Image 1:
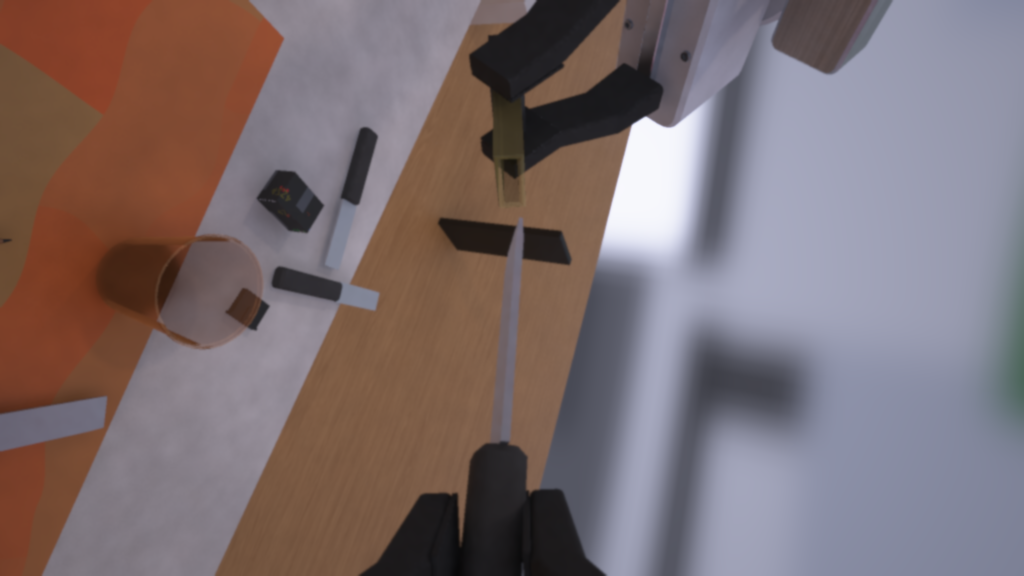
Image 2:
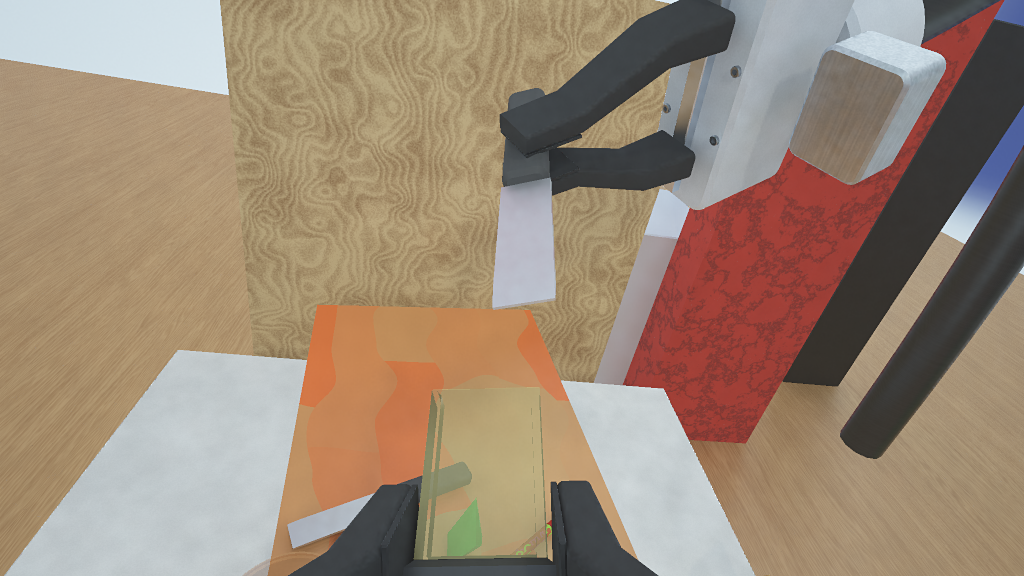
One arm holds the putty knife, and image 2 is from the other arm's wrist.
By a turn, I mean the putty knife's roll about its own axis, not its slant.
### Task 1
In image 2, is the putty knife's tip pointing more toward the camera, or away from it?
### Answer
toward

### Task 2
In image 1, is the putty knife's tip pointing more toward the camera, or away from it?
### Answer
away

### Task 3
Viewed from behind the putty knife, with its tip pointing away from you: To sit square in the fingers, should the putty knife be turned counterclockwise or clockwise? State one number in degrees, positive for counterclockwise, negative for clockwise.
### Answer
13
